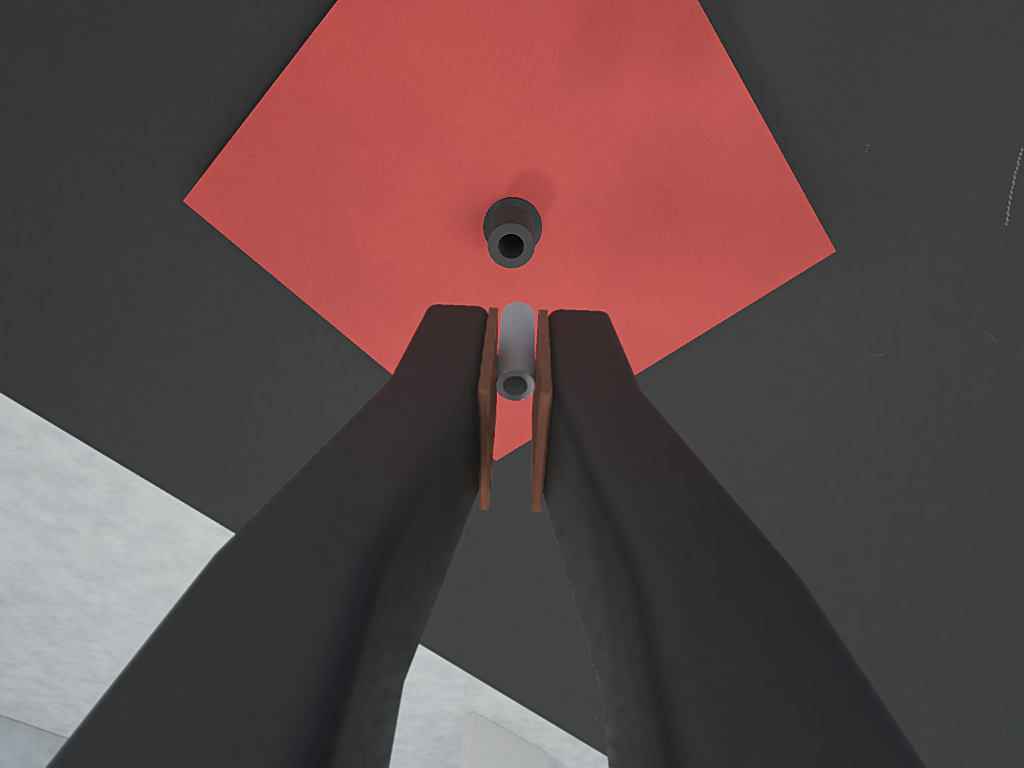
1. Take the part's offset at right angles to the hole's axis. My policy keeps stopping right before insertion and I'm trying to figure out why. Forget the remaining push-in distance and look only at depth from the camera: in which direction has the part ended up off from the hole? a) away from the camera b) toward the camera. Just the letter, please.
b
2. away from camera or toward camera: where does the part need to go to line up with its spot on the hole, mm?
away from camera, 2.5 mm
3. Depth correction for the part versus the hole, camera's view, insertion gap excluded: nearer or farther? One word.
farther
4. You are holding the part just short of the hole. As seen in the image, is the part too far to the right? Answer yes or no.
Yes
